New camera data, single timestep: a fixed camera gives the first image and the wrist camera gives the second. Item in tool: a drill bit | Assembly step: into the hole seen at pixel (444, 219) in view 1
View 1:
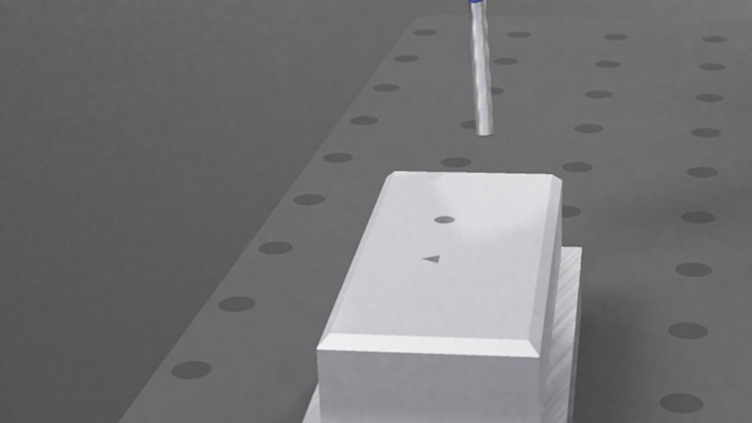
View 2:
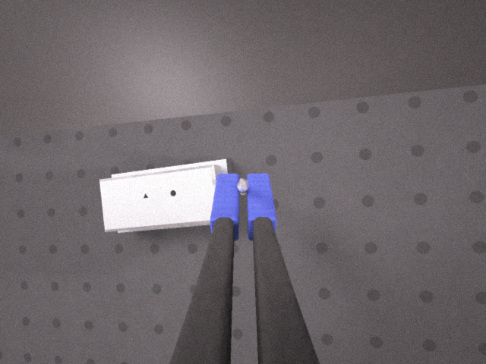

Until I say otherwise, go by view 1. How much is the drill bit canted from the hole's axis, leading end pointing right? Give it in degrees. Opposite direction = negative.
3
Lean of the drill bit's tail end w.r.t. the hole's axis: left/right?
Left
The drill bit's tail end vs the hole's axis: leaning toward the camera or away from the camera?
Away
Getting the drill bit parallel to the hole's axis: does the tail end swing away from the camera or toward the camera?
Toward
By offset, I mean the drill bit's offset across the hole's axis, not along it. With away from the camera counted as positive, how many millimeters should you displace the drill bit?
-40 mm
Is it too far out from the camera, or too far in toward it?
Too far out from the camera, 40 mm.
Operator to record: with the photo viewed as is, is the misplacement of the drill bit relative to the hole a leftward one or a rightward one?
Rightward
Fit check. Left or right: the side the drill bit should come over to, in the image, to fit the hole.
Left
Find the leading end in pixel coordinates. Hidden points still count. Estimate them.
[485, 135]
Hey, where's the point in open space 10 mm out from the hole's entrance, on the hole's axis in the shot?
[443, 164]
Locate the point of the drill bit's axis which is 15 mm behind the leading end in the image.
[480, 56]
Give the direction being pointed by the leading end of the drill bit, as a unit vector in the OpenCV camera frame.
[0.07, 0.98, 0.18]
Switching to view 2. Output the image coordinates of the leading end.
[243, 191]
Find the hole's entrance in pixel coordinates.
[173, 193]
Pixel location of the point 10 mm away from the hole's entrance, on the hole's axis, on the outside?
[163, 194]
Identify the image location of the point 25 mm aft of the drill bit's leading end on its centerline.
[243, 189]
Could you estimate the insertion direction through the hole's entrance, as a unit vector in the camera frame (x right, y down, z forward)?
[0.16, 0.00, 0.99]
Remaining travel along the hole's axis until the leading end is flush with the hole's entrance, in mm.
2 mm
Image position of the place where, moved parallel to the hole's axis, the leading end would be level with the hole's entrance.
[243, 191]
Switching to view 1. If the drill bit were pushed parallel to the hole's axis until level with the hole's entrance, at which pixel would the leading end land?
[485, 143]
